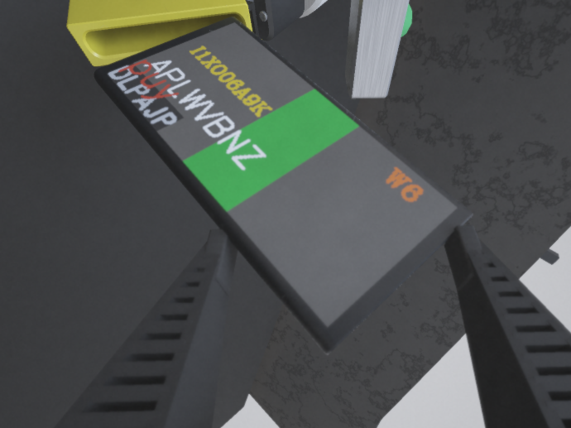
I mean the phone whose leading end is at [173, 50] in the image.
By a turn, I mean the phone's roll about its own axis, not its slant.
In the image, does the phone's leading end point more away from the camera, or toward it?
away

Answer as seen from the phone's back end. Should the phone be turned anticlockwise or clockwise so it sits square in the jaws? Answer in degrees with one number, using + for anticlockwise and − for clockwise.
+5
